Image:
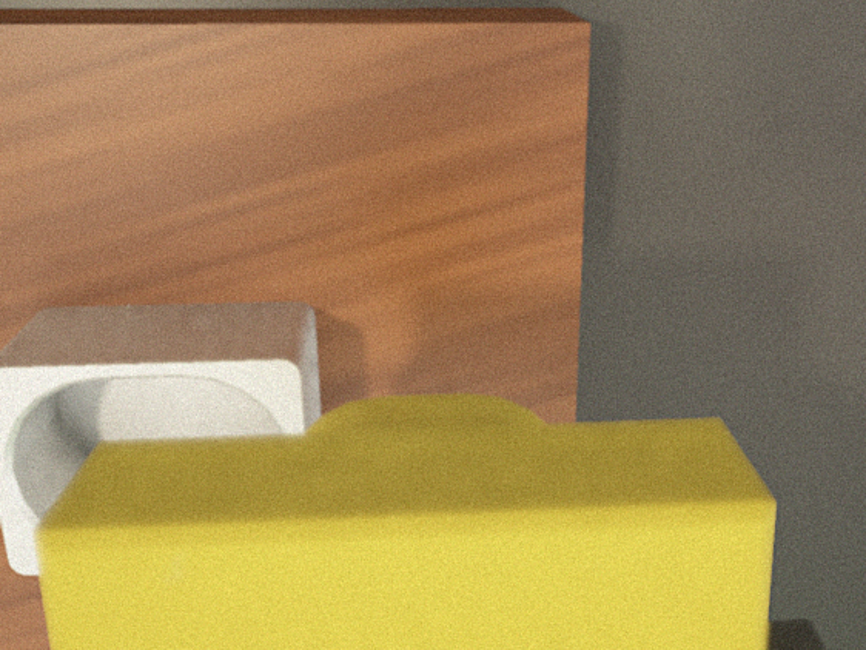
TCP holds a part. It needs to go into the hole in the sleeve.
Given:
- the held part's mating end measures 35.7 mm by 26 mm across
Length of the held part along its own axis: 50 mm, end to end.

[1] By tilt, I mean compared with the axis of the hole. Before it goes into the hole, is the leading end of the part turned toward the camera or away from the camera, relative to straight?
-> away

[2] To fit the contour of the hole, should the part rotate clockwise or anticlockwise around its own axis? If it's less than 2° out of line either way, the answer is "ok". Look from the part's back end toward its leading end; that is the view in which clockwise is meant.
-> ok

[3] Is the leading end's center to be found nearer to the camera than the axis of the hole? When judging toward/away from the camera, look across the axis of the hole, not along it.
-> yes

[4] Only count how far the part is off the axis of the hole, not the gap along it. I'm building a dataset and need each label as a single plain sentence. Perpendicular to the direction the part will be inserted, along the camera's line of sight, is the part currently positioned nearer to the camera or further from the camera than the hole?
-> It is positioned nearer to the camera.

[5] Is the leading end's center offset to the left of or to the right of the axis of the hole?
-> right

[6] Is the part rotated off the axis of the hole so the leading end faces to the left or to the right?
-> right

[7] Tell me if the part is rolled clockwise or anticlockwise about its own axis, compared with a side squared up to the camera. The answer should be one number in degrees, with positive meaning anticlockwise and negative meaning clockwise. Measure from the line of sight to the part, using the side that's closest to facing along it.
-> 3
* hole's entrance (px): (151, 470)
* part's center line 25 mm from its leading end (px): (426, 616)
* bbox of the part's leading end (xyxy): [282, 394, 570, 586]
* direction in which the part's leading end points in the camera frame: [-0.06, -0.28, 0.96]
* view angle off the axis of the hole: 33°
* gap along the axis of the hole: 12 mm
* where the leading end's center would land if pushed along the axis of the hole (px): (426, 442)
